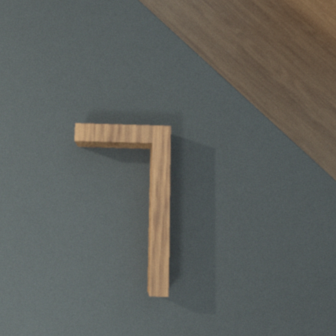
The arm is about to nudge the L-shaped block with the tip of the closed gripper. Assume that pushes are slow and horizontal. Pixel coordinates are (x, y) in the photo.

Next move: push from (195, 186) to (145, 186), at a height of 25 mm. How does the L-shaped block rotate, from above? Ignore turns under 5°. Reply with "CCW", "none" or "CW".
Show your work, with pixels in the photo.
In the photo, it goes mostly left.
The center of mass is at (144, 185).
The push's line passes through the center of mass.
Pushing left, through the center of mass, slides it with almost no turn.
Answer: none
